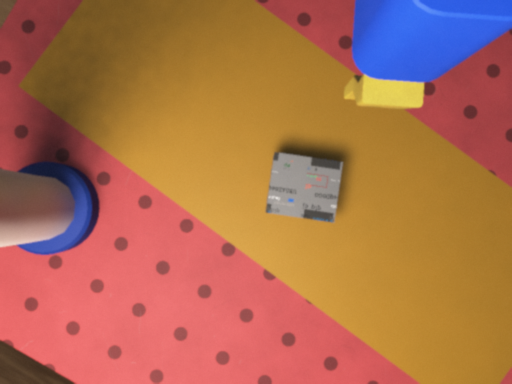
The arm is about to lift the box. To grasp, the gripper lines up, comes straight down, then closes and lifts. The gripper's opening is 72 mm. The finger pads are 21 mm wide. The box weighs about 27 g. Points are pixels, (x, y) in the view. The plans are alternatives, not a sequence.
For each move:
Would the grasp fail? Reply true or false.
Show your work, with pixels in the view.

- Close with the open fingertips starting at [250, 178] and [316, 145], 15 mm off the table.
Way in: clear.
The fingers overlap it by 15 mm from their tips.
They meet a corner or a slope.
That's too steep for friction to hold.
Answer: true

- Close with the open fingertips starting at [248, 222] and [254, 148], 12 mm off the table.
Way in: clear.
Between the pads: nothing. They close 5 mm to the side of it.
Answer: true

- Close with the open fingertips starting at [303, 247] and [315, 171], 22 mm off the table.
Way in: a finger hits the box at [328, 171].
Answer: true

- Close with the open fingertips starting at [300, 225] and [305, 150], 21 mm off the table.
Way in: clear.
The fingers overlap it by 9 mm from their tips.
Width at the pads: 57 mm
Once gripped, the pads press on it head-on.
Weight: about 27 g
Center of mass: [302, 187], 0 mm horizontally from the middle of where it's gripped
The pads can hold that.
Answer: false

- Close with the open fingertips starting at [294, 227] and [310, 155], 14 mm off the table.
Way in: clear.
The fingers overlap it by 16 mm from their tips.
Width at the pads: 57 mm
Once gripped, the pads press on it head-on.
Weight: about 27 g
Center of mass: [302, 187], 1 mm horizontally from the middle of where it's gripped
The pads can hold that.
Answer: false

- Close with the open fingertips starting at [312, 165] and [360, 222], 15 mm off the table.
Way in: a finger hits the box at [310, 157].
Answer: true
